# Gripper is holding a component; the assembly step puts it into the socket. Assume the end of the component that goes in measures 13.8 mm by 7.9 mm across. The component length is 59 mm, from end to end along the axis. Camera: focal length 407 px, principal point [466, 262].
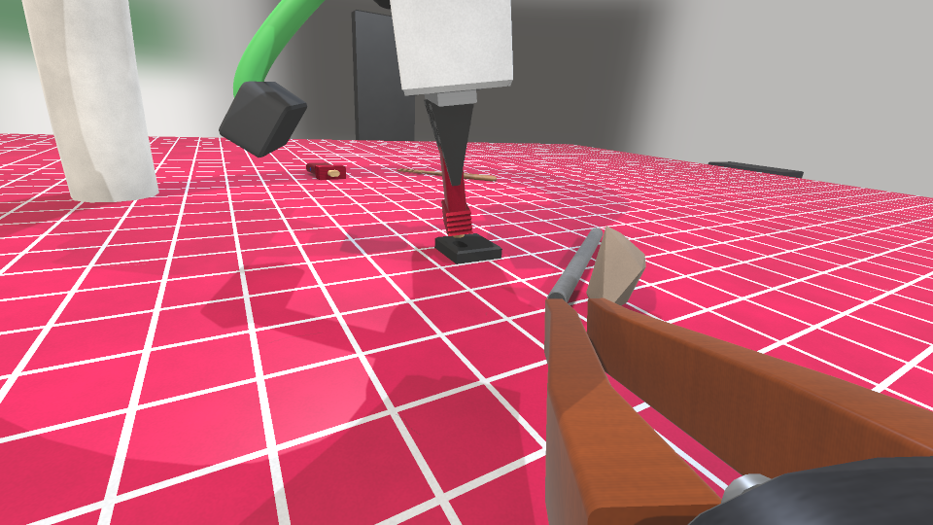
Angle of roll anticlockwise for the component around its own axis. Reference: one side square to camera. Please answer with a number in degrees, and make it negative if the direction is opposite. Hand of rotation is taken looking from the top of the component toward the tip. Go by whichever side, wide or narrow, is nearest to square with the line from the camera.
5
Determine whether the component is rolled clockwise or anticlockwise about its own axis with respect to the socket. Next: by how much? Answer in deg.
20° clockwise
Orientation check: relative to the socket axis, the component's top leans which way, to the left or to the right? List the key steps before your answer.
Tip at [458, 234]
30 mm back along its center line: [454, 191]
If it were straight, that would be at [460, 191]
The difference has a component of 6.5 px to the left
At about 1.51 px/mm, that's 6.5 / 1.51 = 4.3 mm
Its top leans asin(4.3 / 30) = 8° that way, so its tip points to the right
=> left
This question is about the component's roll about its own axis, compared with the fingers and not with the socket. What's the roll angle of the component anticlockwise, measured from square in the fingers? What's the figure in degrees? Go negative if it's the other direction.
0
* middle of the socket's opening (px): [459, 244]
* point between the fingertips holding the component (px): [452, 178]
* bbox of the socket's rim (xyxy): [452, 241, 467, 247]
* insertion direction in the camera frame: [-0.06, 0.93, 0.35]
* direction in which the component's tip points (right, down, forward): [0.08, 0.91, 0.41]
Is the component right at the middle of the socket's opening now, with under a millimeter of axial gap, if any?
no
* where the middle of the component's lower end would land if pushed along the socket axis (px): [457, 245]
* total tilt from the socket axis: 9°
